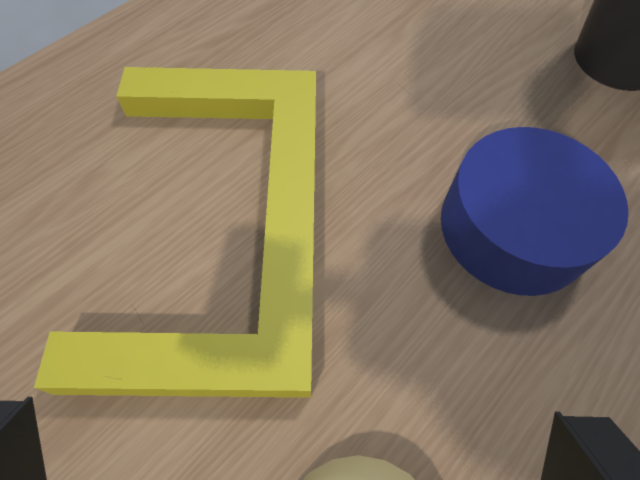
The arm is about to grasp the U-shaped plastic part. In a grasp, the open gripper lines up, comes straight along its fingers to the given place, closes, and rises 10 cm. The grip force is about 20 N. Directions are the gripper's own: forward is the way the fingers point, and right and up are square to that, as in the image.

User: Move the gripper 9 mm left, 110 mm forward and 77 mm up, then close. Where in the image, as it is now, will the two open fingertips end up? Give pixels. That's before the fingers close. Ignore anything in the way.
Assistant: (153, 64) and (422, 72)

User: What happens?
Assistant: The fingers miss it, and close on air.
